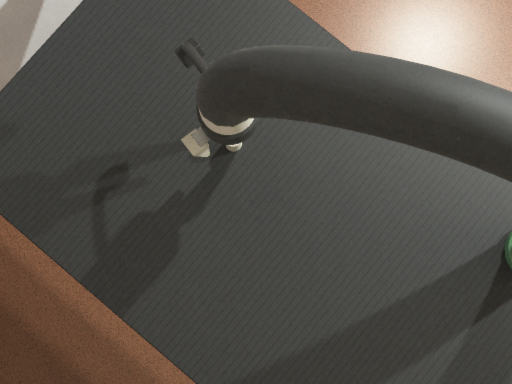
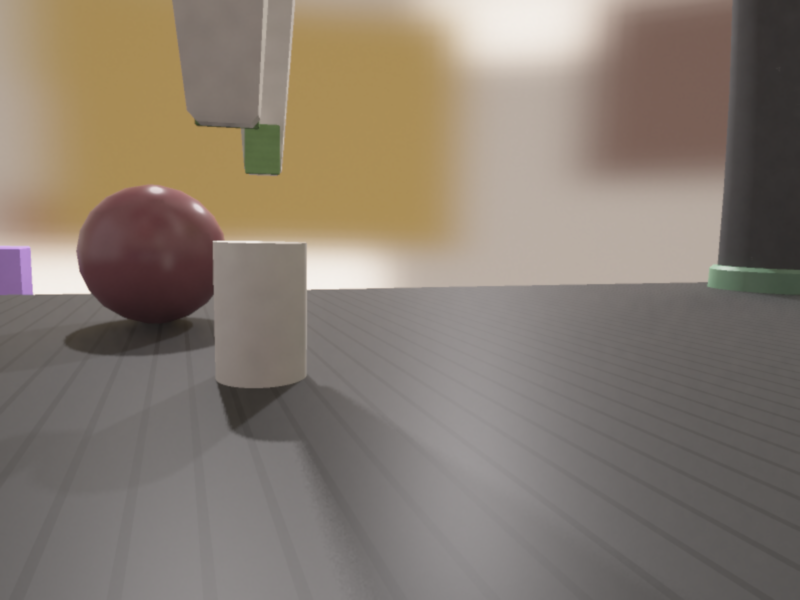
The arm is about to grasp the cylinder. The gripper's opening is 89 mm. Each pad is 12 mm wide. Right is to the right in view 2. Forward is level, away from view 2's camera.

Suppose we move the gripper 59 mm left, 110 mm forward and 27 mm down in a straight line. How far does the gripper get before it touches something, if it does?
About 68 mm
